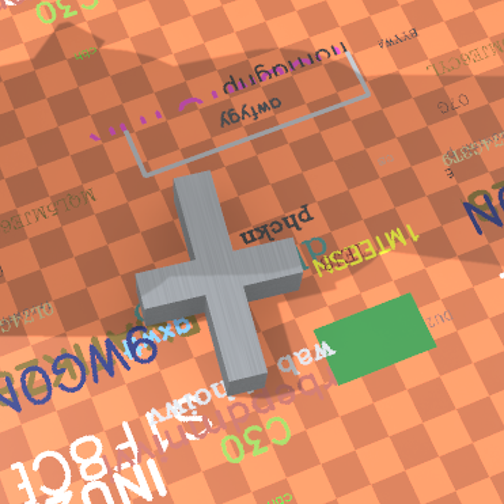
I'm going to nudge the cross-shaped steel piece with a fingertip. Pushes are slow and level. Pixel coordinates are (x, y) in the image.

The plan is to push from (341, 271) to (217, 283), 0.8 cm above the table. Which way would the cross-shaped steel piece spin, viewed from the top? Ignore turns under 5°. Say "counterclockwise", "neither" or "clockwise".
neither

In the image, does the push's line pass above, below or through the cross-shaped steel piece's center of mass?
Through it

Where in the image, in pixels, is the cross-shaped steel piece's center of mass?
(218, 282)

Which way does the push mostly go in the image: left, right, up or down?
left
